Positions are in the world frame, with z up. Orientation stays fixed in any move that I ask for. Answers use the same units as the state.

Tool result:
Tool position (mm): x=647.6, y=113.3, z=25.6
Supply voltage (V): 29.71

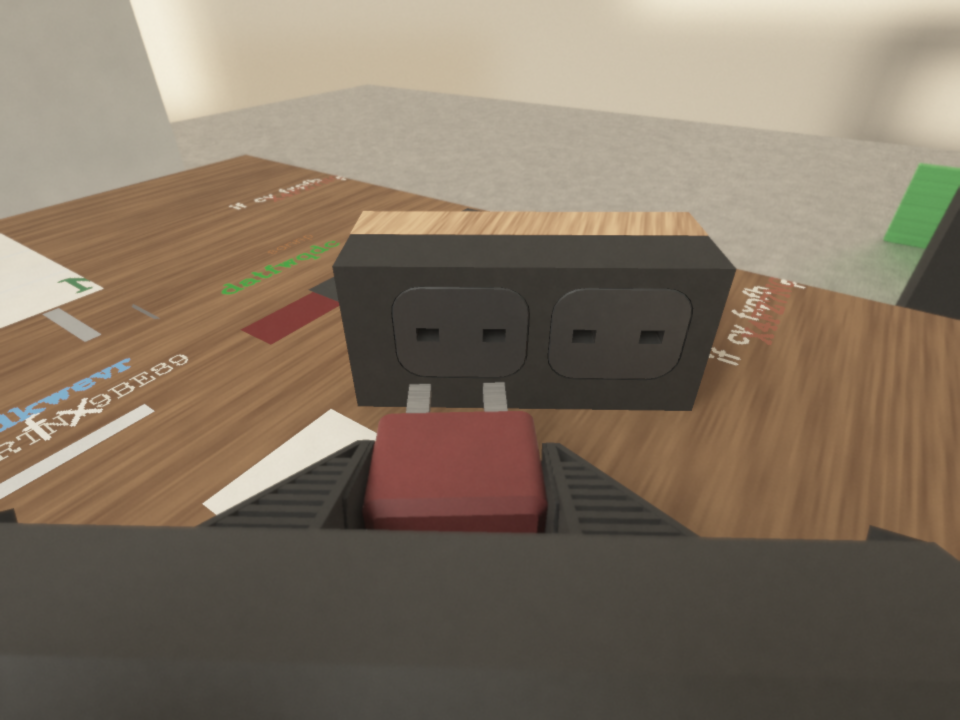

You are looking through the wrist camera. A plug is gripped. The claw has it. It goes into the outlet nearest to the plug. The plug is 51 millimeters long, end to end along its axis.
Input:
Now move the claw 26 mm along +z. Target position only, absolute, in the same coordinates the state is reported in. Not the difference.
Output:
x=647.6, y=113.3, z=51.6
